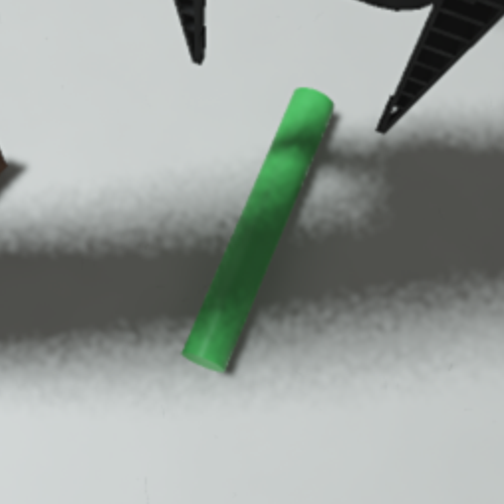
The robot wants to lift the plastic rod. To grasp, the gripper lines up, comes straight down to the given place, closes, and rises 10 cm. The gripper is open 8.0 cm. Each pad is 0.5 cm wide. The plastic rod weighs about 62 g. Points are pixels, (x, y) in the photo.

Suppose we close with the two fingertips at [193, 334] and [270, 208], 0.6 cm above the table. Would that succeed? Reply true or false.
false
